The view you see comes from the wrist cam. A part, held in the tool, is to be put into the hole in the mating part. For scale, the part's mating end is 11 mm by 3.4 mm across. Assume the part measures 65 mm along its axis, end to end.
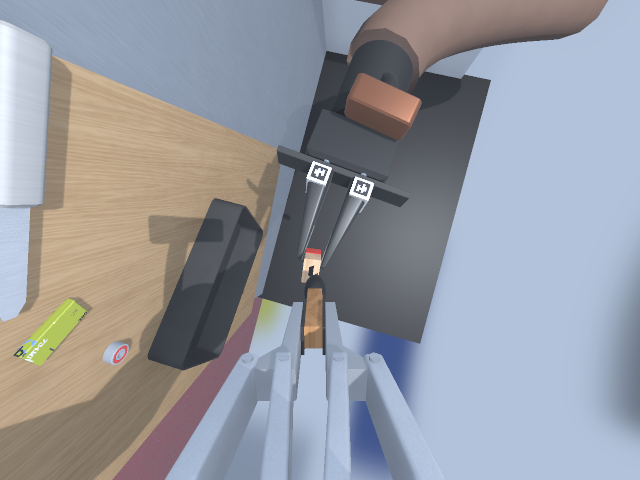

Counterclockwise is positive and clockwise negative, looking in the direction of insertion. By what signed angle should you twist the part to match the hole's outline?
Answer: -8°

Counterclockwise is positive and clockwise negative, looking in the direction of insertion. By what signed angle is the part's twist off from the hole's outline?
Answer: +8°

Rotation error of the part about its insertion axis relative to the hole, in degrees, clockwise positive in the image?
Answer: -8

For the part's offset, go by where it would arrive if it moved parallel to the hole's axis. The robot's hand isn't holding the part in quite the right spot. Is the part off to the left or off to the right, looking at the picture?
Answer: It's off to the right.
